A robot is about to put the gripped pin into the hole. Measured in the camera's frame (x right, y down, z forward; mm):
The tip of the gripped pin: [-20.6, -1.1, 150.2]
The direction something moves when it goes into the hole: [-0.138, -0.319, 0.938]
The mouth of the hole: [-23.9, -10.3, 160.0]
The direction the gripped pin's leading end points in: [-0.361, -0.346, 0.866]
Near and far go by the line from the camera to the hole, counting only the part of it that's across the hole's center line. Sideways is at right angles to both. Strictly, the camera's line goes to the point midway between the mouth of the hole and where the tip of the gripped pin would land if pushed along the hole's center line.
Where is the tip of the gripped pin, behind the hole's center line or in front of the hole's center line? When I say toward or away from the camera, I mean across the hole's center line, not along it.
behind
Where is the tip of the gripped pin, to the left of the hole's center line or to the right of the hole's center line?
right
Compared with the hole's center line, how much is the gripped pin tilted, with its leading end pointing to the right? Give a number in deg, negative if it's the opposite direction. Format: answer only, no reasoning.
-13
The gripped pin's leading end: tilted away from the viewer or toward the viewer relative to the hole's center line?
toward
